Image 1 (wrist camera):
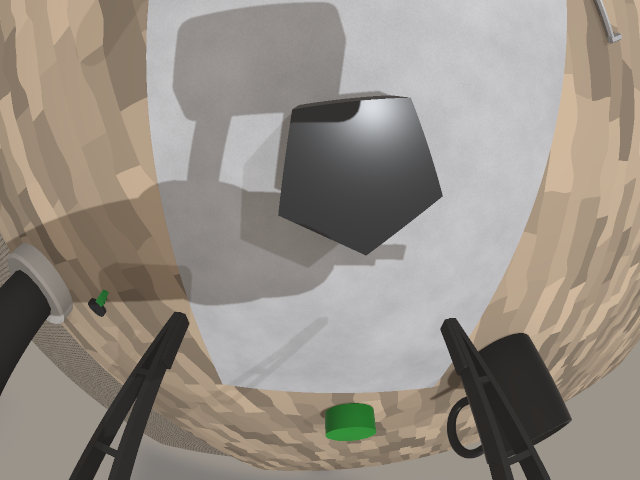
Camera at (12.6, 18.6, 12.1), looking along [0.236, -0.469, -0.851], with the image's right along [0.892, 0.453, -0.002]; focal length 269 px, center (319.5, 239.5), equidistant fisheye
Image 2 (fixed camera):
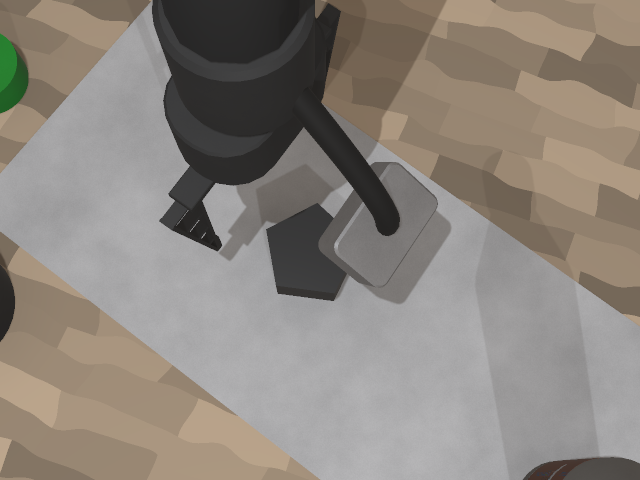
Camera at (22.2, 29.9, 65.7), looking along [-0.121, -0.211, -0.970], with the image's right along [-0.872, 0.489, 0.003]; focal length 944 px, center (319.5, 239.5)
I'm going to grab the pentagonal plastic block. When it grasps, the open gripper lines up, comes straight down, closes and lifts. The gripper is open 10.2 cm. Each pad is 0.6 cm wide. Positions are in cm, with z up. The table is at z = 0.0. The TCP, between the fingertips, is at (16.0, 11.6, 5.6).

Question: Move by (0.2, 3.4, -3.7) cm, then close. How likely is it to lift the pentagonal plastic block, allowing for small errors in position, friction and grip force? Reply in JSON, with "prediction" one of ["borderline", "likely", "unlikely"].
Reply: {"prediction": "borderline"}

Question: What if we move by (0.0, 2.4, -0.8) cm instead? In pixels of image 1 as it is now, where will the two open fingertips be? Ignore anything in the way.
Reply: (204, 265) and (473, 269)

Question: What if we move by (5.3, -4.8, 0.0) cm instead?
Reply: (270, 397) and (444, 390)
